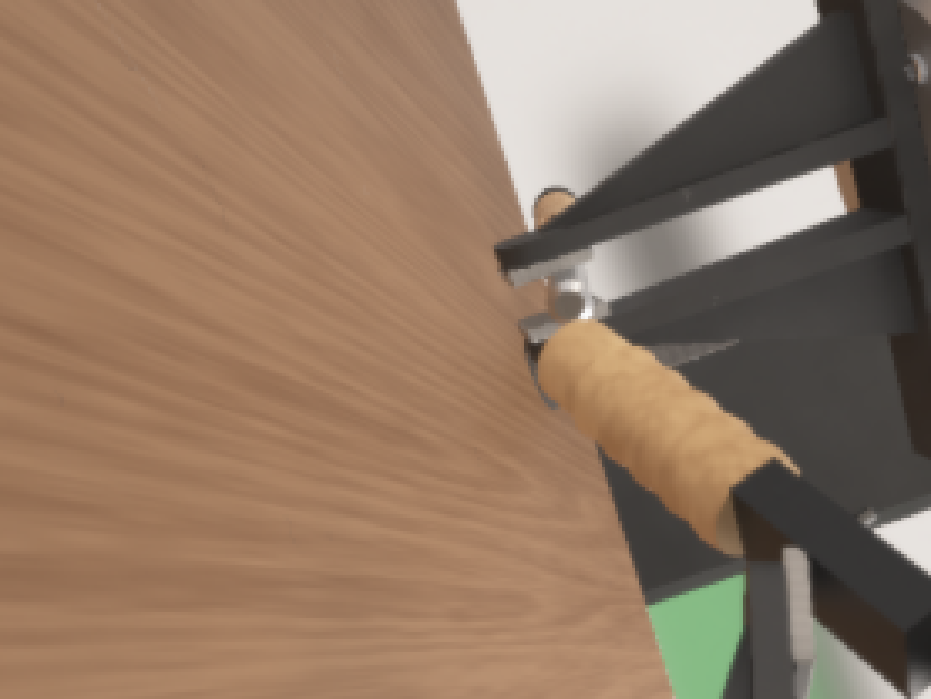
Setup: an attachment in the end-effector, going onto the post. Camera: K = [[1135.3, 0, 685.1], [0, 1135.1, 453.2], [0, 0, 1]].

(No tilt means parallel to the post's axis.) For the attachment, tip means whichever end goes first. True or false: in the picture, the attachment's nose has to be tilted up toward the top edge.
False
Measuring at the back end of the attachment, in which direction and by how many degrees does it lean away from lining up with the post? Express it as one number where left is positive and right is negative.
-30°
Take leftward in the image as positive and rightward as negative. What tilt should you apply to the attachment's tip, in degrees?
-30°
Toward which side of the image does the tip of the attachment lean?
Left
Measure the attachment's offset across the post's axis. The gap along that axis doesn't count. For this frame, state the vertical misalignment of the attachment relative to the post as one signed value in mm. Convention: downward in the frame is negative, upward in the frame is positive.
-4 mm
